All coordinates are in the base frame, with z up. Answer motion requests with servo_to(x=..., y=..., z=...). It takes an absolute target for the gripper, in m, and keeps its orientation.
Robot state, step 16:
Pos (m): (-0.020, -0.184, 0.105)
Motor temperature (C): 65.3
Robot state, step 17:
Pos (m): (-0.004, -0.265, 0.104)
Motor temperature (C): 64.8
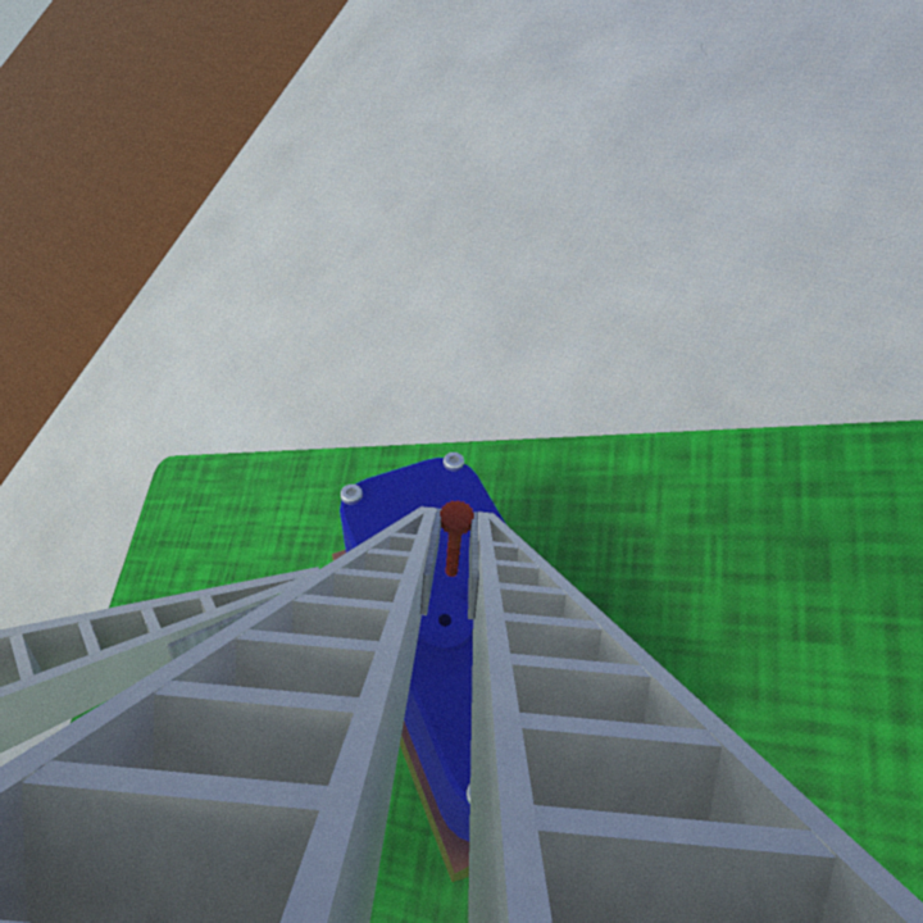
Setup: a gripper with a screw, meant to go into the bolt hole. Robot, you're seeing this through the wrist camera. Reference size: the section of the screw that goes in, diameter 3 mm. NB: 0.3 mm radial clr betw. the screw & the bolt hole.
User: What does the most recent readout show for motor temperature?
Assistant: 64.8 C
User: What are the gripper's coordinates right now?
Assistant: (-0.004, -0.265, 0.104)
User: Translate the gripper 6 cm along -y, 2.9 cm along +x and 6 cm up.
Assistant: servo_to(x=0.025, y=-0.325, z=0.164)
